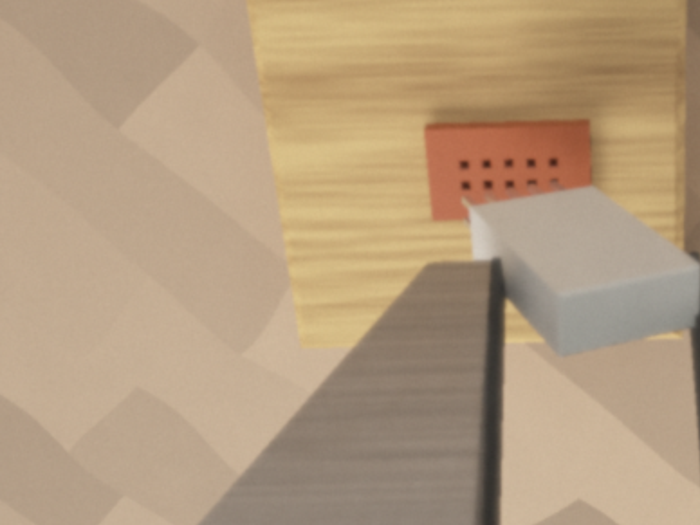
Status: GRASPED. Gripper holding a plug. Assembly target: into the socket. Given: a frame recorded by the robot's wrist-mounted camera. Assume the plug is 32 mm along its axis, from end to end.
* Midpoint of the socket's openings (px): (509, 174)
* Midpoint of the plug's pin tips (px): (510, 202)
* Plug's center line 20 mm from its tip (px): (579, 264)
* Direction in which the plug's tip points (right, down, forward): [-0.41, -0.37, 0.84]
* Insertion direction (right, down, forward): [-0.03, -0.44, 0.90]

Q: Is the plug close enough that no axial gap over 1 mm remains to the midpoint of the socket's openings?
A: No
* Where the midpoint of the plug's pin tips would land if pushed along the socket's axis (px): (513, 183)

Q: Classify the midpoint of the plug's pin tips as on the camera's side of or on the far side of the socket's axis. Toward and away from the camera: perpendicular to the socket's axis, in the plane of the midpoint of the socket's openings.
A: Far side

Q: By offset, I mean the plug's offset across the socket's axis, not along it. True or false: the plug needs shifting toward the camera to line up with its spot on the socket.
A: True

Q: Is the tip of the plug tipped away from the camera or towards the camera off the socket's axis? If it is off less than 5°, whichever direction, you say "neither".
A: Away

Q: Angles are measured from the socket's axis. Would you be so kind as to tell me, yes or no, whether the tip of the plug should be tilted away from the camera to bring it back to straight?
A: No

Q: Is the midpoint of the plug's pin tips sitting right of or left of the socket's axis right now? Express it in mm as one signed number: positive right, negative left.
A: +0.6

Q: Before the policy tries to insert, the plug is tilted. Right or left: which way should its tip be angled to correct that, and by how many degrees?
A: Right, 22 degrees

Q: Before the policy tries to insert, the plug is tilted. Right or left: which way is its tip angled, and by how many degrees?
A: Left, 22 degrees
